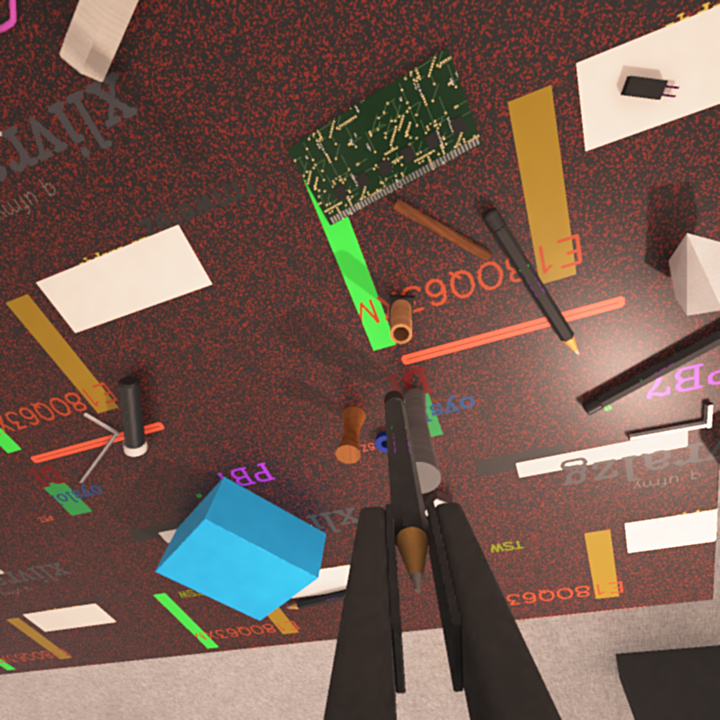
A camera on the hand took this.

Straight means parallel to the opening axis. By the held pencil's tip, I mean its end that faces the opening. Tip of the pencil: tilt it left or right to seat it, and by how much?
Right by 3.3°

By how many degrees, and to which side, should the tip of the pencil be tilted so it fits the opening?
3.3° to the right

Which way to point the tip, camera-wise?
Toward the camera.

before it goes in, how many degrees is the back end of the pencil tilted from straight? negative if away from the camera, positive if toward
+16.9°

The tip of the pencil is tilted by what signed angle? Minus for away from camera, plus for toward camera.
-16.9°

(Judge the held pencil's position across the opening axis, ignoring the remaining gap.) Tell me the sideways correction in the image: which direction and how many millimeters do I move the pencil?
Right, 3 mm
